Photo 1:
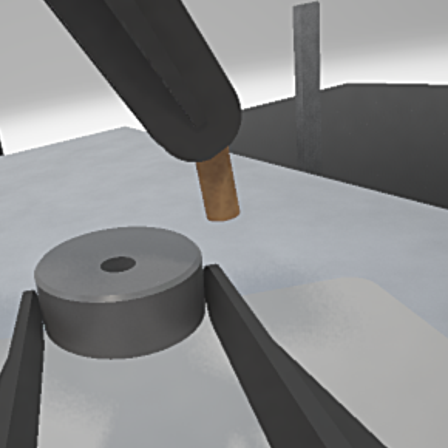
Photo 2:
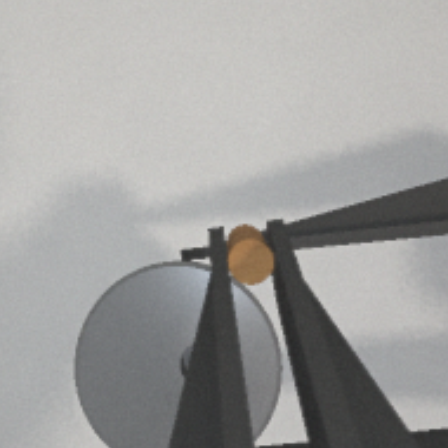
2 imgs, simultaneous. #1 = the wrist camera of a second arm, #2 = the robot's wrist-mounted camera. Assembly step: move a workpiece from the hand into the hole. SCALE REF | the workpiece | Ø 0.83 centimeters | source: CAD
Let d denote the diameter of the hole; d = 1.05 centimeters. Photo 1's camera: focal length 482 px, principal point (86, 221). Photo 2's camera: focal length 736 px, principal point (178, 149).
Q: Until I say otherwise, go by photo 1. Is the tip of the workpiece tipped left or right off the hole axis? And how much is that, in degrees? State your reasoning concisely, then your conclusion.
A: Tip at (223, 215)
10 mm back along its center line: (216, 177)
If it were straight, that would be at (221, 176)
The difference has a component of 5.3 px left
At about 4.23 px/mm, that's 5.3 / 4.23 = 1.3 mm
Its rear end leans asin(1.3 / 10) = 7° that way, so its tip points right
Answer: 7° right
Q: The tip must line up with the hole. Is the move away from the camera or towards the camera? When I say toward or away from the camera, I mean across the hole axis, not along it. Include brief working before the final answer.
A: Tip at (223, 215), hole at (117, 264)
Gap along the axis ≈ 15.4 mm
Pushed straight in, it lands at (226, 270)
Its miss has a component of 14.3 px towards the camera
Scale that way ≈ 1.61 px/mm
Offset = 14.3 / 1.61 = 8.9 mm
Answer: Away
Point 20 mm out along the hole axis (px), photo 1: (108, 198)
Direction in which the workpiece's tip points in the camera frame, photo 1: [0.27, 0.91, 0.32]
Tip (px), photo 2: (245, 242)
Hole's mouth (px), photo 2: (201, 364)
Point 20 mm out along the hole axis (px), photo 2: (198, 378)
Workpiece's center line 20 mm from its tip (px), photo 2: (248, 254)
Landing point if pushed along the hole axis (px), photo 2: (243, 243)
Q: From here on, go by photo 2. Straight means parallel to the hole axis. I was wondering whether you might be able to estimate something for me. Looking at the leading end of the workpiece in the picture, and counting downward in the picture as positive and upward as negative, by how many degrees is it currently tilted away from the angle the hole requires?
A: -7°
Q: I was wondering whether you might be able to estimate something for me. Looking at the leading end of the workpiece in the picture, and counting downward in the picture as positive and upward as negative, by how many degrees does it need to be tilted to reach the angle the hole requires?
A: +7°
